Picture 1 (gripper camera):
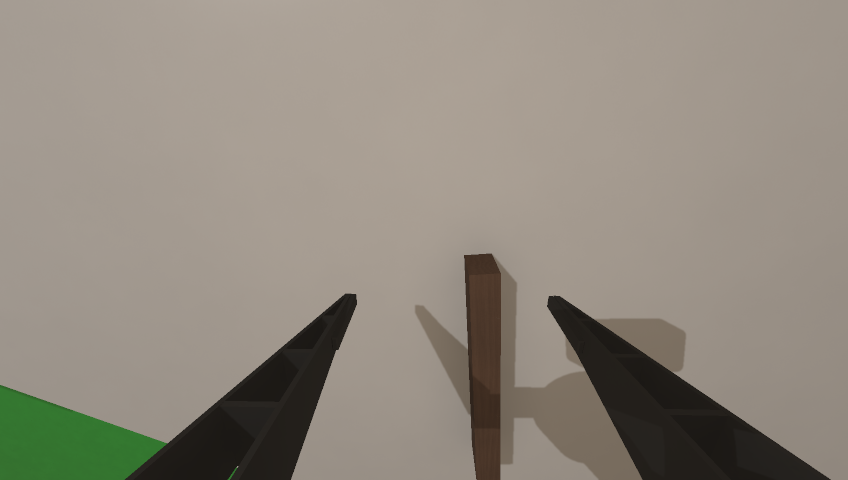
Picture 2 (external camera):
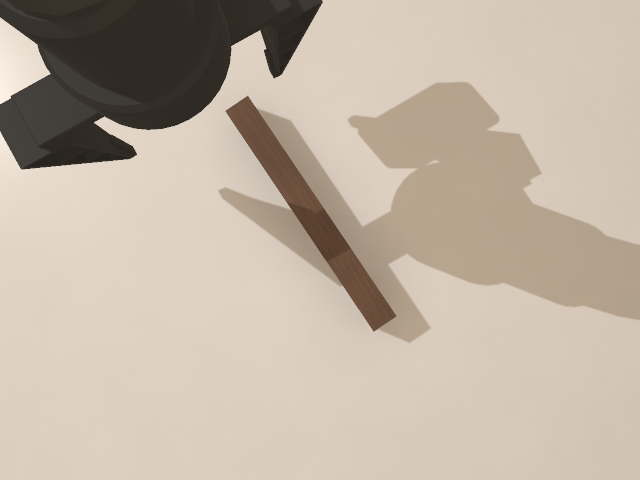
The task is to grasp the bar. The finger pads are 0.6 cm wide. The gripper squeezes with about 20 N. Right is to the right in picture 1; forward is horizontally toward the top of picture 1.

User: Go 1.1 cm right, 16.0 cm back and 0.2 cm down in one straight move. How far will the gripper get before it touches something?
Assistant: All the way
